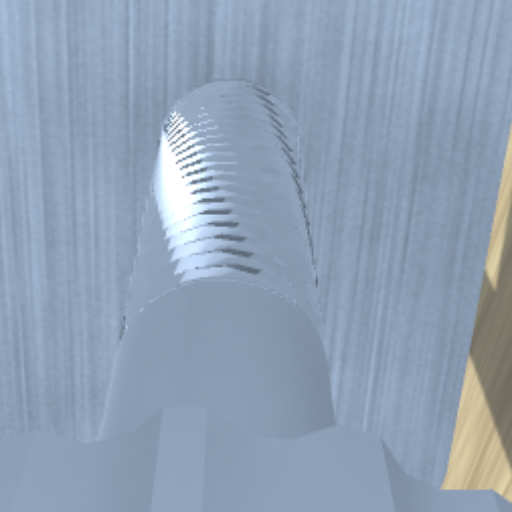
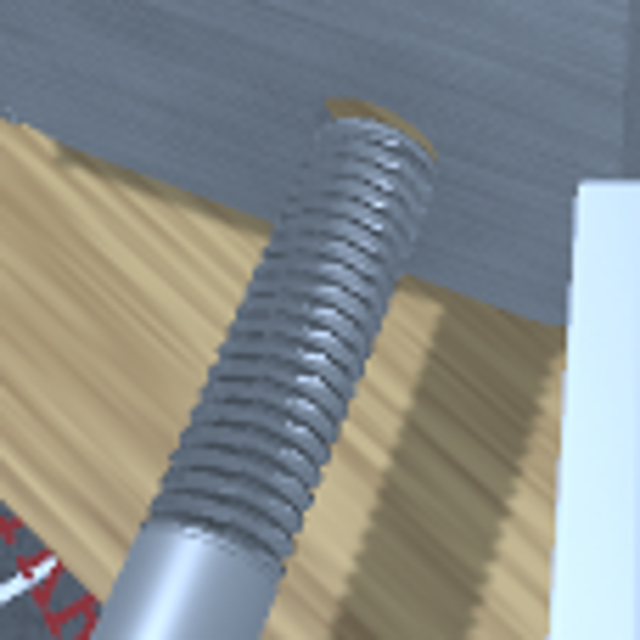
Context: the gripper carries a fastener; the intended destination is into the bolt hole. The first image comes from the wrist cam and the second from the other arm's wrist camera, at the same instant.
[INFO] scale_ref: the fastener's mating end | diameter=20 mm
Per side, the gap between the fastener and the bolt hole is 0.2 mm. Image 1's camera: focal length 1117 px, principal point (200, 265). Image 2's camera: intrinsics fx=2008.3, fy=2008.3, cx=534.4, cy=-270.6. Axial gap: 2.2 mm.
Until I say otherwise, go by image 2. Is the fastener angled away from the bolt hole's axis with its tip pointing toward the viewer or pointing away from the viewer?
away
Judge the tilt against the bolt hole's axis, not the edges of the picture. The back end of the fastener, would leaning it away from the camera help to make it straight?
Yes
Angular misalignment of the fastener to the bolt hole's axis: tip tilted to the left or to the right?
left
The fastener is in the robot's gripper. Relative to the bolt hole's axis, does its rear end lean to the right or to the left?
right
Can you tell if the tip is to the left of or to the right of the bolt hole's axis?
right
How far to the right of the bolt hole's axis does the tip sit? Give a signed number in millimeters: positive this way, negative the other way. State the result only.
1.3
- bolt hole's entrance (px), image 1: (229, 145)
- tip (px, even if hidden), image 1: (229, 143)
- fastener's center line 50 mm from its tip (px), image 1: (223, 305)
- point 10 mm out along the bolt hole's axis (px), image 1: (231, 175)
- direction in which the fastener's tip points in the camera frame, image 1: [0.04, -0.43, 0.90]
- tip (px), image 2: (378, 154)
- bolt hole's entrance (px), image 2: (376, 139)
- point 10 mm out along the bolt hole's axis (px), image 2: (347, 195)
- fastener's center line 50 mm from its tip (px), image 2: (246, 469)
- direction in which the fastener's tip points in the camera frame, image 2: [0.29, -0.68, 0.67]
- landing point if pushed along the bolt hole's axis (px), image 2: (384, 142)
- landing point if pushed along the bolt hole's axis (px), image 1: (229, 136)
